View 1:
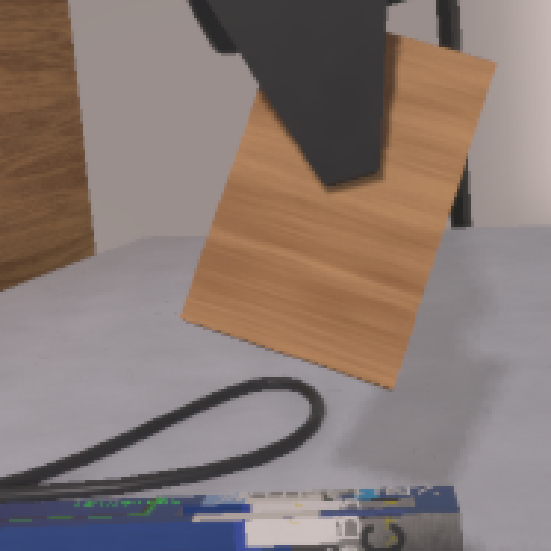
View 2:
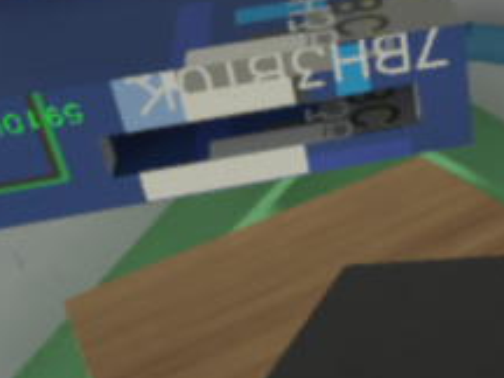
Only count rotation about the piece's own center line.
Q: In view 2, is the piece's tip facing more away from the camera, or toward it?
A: Away
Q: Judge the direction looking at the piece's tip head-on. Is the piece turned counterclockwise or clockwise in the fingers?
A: Counterclockwise
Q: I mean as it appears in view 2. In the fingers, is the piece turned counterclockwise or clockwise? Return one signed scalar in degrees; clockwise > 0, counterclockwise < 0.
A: 5
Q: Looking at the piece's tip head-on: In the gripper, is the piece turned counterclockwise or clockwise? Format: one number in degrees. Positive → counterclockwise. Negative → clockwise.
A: 5
